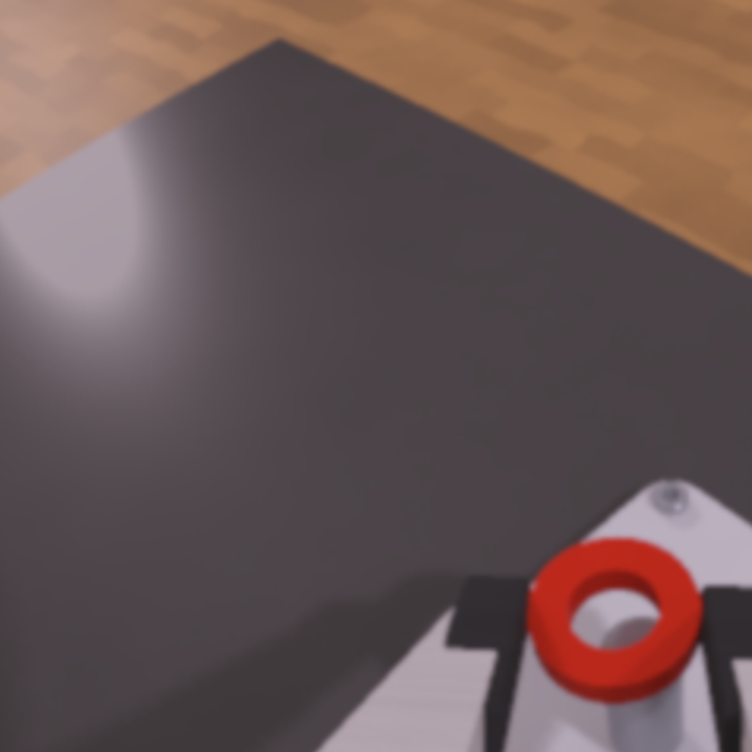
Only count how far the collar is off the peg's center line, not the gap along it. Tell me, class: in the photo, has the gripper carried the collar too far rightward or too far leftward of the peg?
It has carried it too far leftward.
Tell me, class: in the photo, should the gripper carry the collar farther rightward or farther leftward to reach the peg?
It should carry it farther rightward.
